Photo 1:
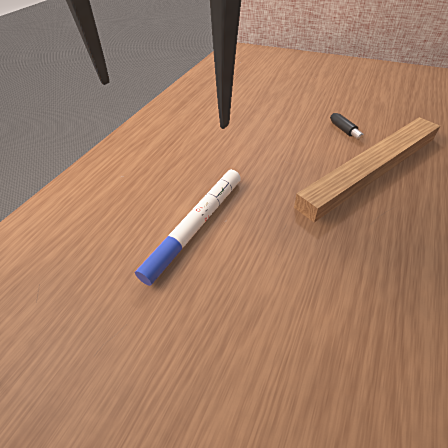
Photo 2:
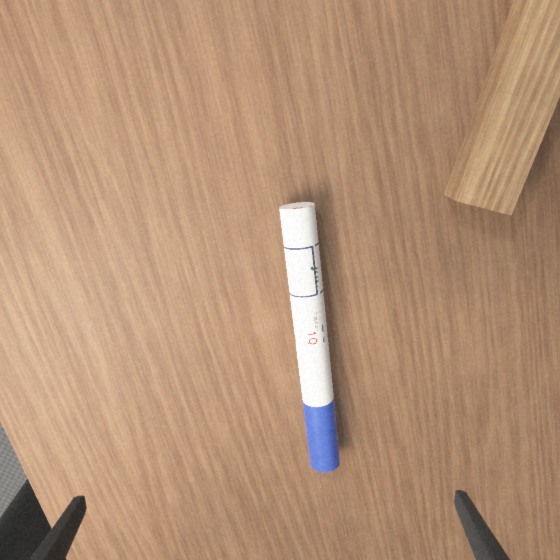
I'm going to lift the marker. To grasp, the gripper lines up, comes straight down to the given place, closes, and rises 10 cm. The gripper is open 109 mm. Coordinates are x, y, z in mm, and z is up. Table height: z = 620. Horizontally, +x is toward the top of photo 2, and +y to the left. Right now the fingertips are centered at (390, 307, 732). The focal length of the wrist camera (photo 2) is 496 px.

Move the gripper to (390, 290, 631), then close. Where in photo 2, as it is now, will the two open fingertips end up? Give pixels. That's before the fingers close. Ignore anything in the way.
(198, 349) and (421, 345)

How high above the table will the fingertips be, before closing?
11 mm

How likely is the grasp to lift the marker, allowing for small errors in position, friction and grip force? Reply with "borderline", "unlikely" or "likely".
borderline
